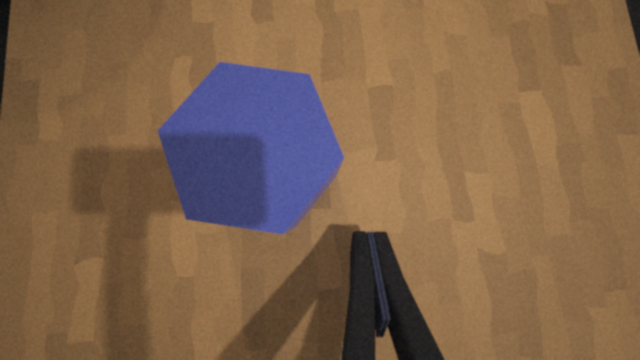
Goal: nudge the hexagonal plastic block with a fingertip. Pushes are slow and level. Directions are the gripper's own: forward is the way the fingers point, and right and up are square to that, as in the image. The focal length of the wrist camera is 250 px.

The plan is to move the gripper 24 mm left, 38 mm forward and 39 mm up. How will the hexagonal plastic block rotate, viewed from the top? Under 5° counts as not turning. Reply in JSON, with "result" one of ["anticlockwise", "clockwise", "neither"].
{"result": "anticlockwise"}
